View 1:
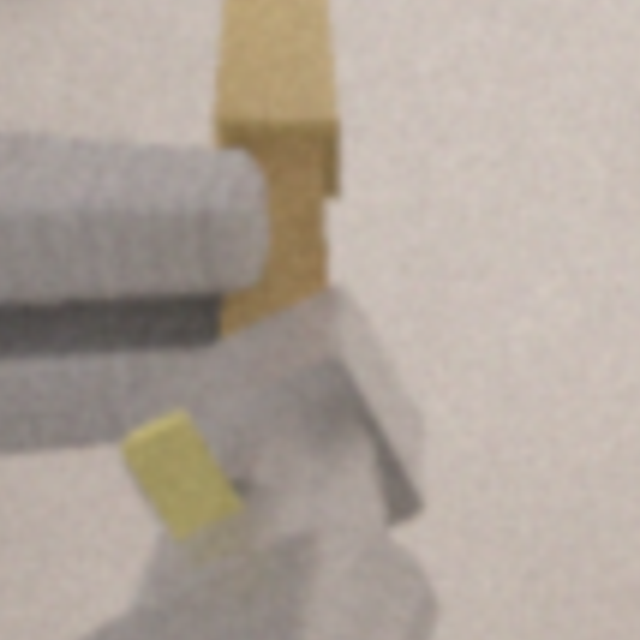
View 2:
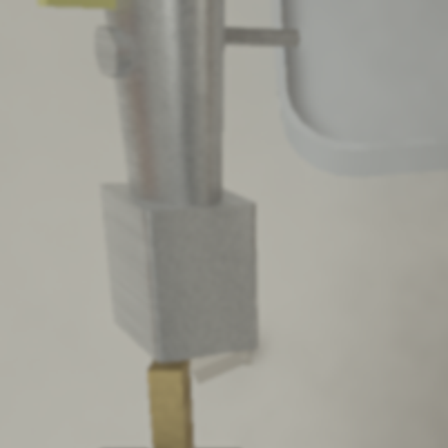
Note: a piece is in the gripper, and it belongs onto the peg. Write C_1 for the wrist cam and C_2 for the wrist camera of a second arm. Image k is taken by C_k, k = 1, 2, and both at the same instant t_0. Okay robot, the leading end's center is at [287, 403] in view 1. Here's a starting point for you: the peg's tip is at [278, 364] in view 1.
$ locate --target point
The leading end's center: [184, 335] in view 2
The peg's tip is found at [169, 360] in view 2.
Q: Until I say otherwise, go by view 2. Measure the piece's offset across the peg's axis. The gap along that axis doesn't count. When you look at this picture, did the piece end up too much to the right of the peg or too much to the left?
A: right

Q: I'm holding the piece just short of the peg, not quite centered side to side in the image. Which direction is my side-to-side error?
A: Rightward.

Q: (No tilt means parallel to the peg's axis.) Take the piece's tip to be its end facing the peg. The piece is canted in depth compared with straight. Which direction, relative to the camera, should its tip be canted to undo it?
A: Toward the camera

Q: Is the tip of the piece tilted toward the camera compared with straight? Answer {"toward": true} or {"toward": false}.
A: {"toward": false}

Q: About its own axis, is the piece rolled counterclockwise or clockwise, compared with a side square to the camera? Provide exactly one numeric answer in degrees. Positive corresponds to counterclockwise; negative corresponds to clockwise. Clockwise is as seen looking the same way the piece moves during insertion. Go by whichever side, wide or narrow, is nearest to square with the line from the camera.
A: 19

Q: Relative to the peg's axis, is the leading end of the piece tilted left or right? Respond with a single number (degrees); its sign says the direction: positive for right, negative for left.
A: 1

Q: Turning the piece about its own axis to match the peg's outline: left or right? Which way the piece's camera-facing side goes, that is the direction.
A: left

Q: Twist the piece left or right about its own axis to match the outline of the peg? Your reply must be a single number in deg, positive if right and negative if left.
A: -28
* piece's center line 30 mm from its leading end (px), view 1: [260, 583]
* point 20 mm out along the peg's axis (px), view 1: [279, 473]
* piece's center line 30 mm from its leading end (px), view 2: [164, 19]
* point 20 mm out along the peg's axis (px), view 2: [157, 166]
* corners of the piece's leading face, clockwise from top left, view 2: [111, 322], [207, 310], [261, 349], [157, 365]
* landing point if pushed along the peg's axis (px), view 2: [185, 360]
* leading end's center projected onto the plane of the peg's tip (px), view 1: [287, 389]

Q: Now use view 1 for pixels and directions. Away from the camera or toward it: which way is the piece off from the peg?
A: away

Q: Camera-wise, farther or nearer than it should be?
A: Farther
